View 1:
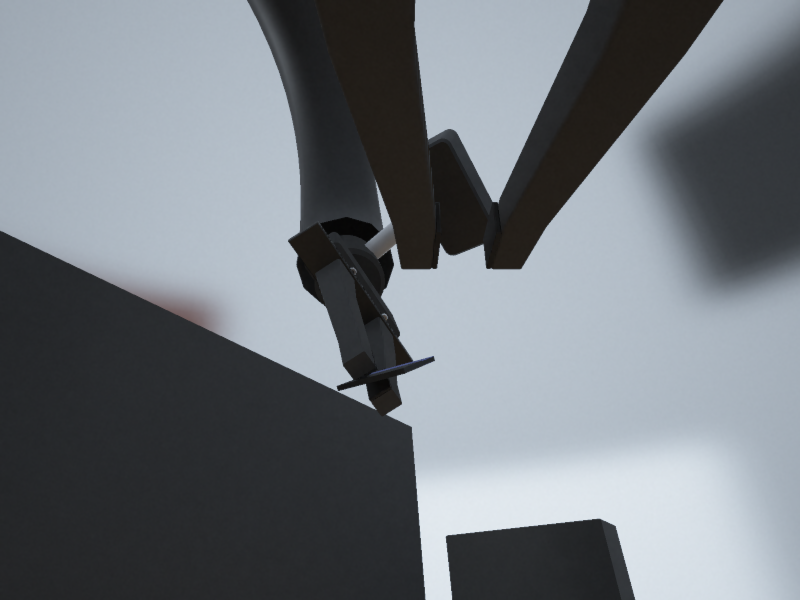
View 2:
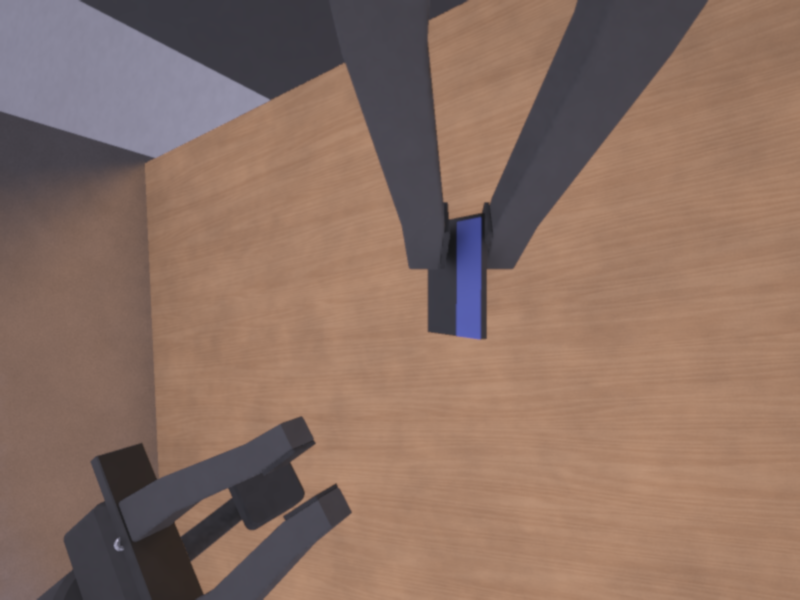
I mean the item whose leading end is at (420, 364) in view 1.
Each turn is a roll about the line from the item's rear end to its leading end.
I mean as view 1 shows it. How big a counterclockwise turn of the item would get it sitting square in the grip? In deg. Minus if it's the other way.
31
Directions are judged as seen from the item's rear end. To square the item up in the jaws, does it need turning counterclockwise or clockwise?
clockwise
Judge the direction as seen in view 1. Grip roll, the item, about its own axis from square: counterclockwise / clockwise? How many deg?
clockwise, 31 deg
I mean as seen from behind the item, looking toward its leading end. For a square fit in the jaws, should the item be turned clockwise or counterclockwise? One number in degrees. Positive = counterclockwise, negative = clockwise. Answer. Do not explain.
-31
